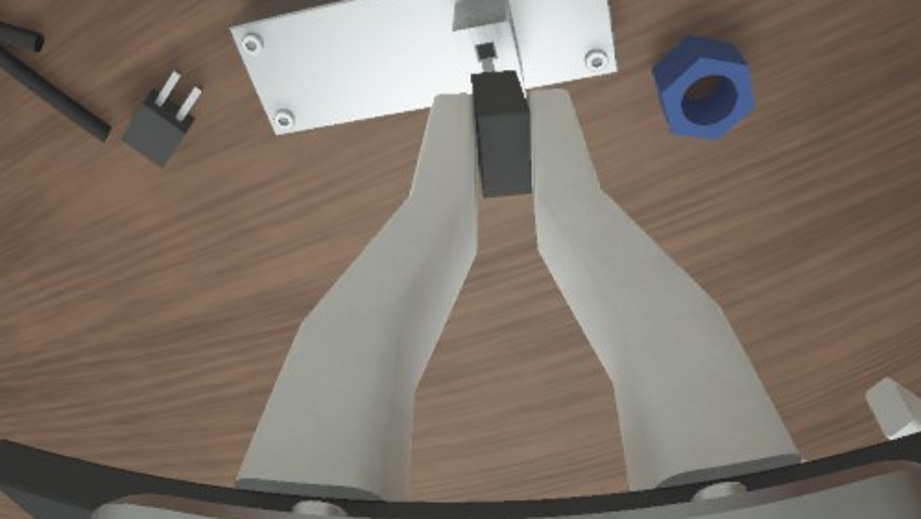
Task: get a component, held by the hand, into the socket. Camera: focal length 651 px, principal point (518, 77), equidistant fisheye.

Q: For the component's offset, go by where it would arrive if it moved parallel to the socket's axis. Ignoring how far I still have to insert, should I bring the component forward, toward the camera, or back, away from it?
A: I should bring it forward.
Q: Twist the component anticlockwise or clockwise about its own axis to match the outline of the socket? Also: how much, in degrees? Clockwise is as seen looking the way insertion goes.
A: anticlockwise, 10 degrees
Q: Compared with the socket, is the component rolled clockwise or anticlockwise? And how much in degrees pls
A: clockwise, 10 degrees
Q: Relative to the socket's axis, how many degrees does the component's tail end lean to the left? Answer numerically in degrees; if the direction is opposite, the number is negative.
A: -5
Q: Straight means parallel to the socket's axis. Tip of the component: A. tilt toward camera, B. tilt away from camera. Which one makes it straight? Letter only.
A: A
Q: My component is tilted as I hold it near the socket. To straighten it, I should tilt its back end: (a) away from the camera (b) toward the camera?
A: a
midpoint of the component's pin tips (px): (488, 80)
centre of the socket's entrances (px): (489, 67)
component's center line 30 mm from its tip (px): (503, 144)
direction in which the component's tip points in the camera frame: [-0.13, -0.39, 0.91]
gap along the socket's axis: 0.47 cm
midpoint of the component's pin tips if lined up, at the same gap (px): (489, 77)
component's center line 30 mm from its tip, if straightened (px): (489, 163)
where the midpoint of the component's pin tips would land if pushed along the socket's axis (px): (488, 70)
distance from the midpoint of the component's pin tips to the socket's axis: 0.08 cm
